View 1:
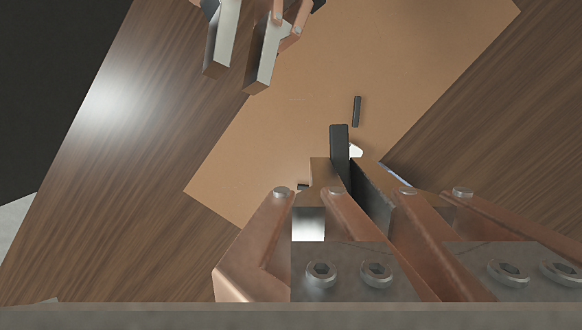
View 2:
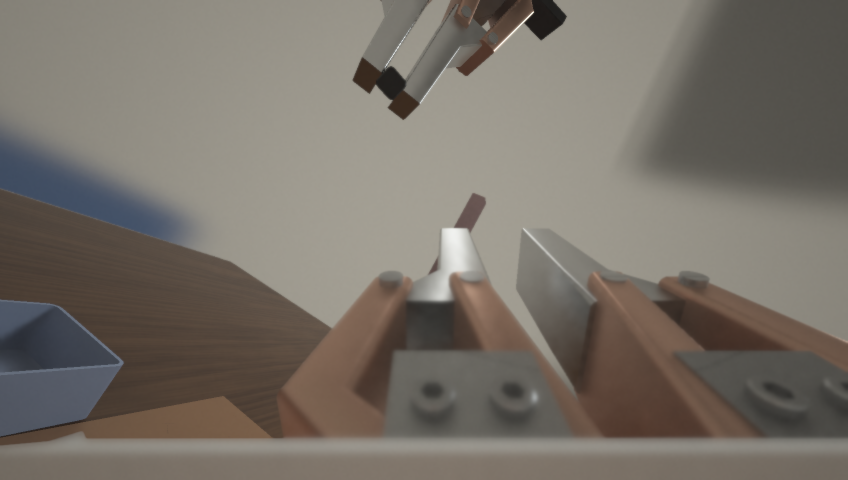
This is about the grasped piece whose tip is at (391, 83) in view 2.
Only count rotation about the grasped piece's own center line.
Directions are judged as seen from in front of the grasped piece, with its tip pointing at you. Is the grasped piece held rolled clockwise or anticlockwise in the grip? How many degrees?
Clockwise, 10°

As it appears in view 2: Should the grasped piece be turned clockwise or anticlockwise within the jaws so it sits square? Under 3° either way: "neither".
Anticlockwise
